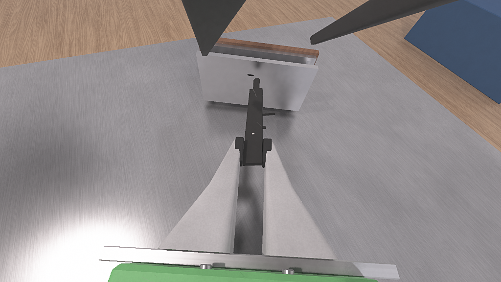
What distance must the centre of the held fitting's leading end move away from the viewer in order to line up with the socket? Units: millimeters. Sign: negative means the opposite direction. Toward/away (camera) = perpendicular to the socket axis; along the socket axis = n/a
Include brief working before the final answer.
Tip at [256, 78], socket at [250, 75]
Gap along the axis ≈ 6.7 mm
Pushed straight in, it lands at [257, 73]
Its miss has a component of 2.3 px toward the viewer
Scale that way ≈ 0.92 px/mm
Offset = 2.3 / 0.92 = 2.5 mm
So: +2.5

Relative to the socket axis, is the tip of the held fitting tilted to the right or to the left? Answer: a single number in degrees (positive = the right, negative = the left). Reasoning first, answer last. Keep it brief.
Tip at [256, 78]
50 mm back along its center line: [254, 123]
If it were straight, that would be at [253, 123]
The difference has a component of 1.0 px to the right
At about 1.35 px/mm, that's 1.0 / 1.35 = 0.7 mm
Its tail end leans asin(0.7 / 50) = 1° that way, so its tip points to the left
So: -1

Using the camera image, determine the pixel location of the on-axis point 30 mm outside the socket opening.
[248, 99]

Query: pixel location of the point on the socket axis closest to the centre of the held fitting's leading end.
[250, 80]
